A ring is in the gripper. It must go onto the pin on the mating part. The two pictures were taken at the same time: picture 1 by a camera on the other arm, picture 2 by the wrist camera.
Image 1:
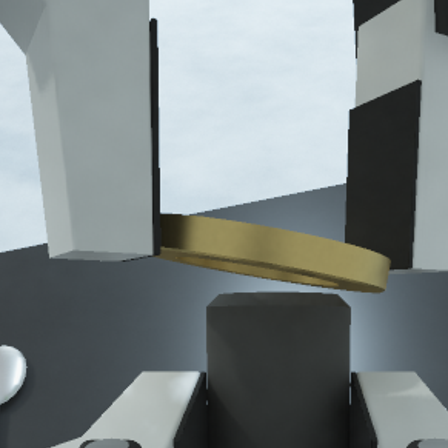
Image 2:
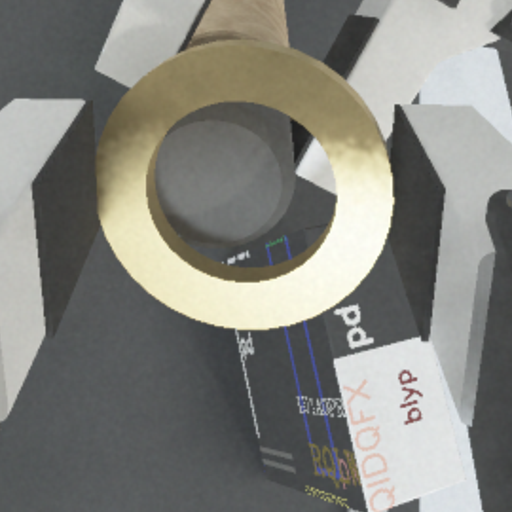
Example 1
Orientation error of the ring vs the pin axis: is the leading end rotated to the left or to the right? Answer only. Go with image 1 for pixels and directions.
left

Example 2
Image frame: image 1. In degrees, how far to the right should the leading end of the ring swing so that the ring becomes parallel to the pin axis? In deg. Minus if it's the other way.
9.3

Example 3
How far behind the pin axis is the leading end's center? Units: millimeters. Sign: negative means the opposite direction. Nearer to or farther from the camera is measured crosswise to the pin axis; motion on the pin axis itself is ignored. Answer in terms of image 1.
-3.6

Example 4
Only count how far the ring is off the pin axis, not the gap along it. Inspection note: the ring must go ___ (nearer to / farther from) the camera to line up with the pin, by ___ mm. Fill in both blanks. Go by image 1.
Farther from, 3.6 mm

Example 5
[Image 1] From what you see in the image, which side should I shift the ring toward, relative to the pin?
The right

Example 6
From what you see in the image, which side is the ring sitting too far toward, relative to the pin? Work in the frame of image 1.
The left

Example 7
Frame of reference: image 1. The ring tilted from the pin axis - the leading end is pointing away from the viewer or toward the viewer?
away

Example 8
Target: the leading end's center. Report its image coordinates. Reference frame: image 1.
[258, 272]

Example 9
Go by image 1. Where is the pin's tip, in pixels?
[278, 295]

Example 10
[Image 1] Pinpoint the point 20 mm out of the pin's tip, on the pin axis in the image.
[278, 165]

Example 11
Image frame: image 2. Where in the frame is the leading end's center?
[245, 183]

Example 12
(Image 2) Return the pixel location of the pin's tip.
[213, 184]

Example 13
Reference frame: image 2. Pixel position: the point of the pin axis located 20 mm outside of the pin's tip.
[204, 258]

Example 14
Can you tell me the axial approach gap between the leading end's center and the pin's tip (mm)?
3.3 mm

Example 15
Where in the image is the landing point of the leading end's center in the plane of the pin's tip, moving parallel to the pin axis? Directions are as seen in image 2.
[245, 172]

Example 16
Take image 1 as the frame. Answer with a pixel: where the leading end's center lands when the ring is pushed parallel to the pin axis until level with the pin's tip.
[258, 293]
